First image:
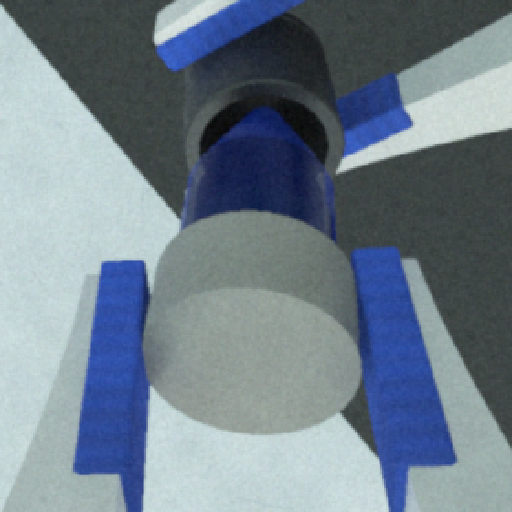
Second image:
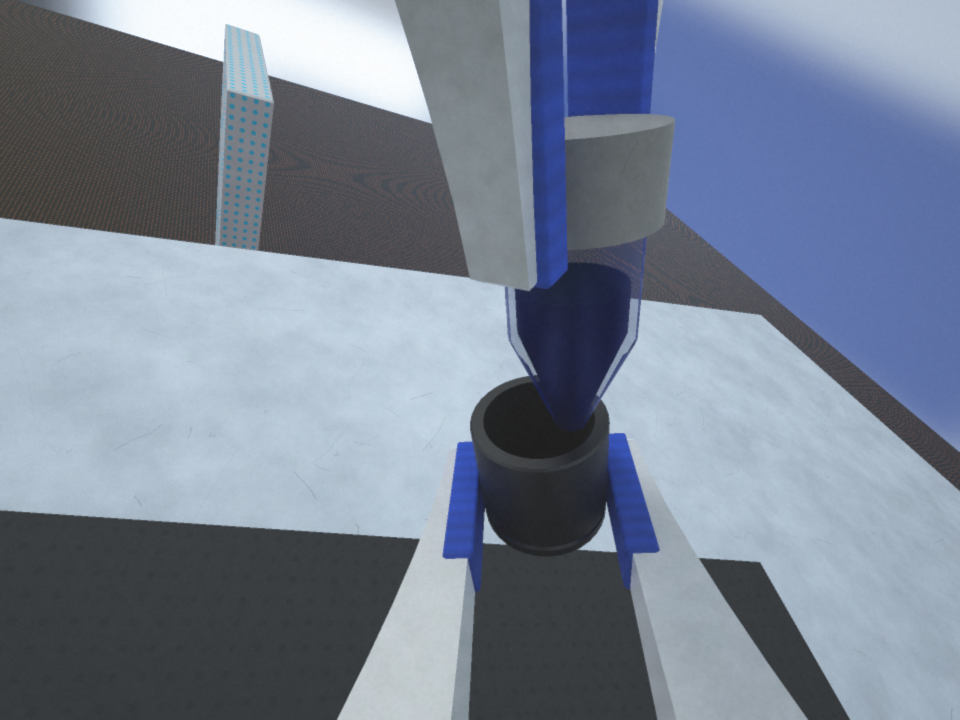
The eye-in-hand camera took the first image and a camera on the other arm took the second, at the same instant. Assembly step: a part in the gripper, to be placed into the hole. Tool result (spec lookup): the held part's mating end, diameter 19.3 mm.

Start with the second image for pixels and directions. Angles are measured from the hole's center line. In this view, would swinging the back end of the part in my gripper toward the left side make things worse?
No
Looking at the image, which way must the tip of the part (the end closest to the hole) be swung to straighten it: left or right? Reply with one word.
right
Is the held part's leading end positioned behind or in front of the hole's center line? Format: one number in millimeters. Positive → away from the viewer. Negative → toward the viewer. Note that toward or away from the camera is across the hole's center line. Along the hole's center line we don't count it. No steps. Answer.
-3.1
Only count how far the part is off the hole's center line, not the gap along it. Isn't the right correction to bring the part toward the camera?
No
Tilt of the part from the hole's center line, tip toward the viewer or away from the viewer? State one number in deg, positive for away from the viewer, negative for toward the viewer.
-5
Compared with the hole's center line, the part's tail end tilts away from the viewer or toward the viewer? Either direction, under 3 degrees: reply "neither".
Away
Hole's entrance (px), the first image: (263, 149)
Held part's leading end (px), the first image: (264, 120)
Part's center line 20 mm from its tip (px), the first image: (258, 208)
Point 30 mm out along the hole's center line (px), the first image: (278, 288)
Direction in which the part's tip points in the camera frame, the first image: [0.14, -0.56, 0.82]
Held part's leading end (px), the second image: (570, 422)
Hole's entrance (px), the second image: (538, 416)
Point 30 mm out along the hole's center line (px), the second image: (526, 262)
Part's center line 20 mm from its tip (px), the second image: (571, 316)
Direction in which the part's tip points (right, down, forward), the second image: [0.09, 0.85, 0.51]
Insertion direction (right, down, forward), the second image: [0.13, 0.80, 0.59]
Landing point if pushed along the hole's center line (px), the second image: (570, 428)
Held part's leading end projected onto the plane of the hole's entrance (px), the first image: (263, 115)
